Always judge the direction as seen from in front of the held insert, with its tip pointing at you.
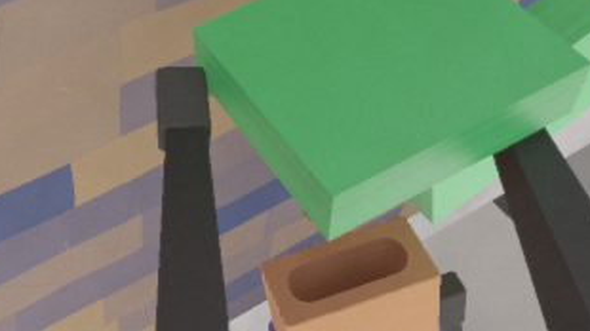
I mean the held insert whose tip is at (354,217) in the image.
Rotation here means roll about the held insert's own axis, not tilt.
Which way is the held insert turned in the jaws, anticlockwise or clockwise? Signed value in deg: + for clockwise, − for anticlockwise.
26
